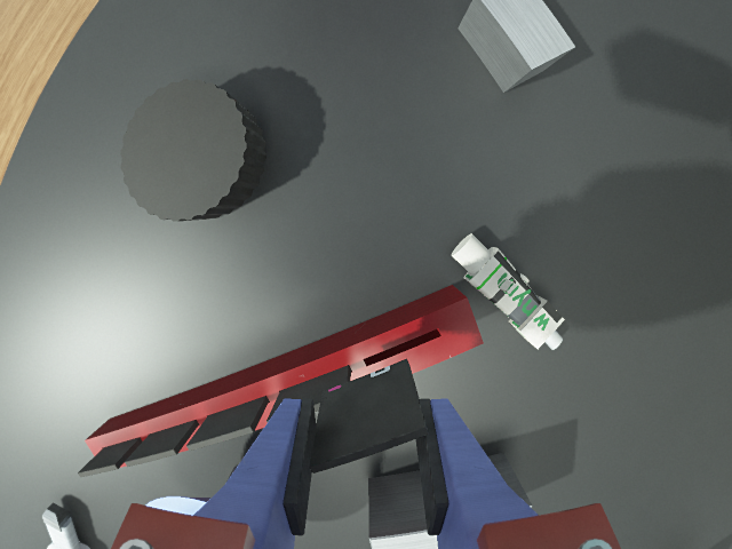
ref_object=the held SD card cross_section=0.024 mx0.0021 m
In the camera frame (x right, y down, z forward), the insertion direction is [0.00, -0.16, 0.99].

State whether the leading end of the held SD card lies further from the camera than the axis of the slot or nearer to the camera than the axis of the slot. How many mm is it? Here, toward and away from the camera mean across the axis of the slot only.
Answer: 1 mm further
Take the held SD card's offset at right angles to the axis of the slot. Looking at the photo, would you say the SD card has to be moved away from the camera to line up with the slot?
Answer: No
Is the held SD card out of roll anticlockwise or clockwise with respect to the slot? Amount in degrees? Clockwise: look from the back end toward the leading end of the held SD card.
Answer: 0 degrees
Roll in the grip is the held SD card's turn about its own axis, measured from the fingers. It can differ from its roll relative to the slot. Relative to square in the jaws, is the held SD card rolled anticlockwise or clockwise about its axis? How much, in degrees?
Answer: 24 degrees anticlockwise
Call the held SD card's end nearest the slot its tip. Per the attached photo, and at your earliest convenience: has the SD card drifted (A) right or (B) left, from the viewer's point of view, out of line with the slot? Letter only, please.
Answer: B
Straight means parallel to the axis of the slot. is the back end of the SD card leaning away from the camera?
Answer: yes
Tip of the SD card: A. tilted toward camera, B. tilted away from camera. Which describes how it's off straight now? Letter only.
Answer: A
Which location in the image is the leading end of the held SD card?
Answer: (365, 378)
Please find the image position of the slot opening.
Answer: (402, 347)
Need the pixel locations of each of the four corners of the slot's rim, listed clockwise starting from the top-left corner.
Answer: (362, 359), (438, 328), (441, 336), (366, 366)
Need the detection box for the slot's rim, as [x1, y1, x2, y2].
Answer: [362, 328, 441, 366]
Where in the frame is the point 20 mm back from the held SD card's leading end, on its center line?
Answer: (366, 419)
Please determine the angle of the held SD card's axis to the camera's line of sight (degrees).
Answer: 26
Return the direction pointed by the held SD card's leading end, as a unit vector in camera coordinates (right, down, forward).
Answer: [-0.01, -0.19, 0.98]
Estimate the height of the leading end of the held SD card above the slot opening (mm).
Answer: 18
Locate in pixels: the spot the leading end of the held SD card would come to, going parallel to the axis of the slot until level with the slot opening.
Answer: (365, 354)
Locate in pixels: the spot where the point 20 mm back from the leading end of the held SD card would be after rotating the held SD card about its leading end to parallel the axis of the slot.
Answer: (365, 416)
